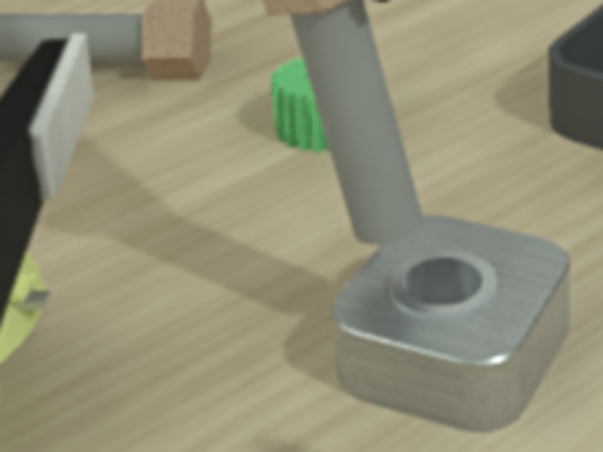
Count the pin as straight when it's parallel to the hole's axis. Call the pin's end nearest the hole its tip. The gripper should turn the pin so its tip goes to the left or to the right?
So the tip goes to the left.
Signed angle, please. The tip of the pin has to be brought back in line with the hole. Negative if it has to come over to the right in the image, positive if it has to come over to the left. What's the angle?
11°
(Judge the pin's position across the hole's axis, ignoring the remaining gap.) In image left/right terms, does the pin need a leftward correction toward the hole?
No
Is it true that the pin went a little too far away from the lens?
Yes
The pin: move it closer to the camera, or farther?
Closer
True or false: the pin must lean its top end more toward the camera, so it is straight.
True
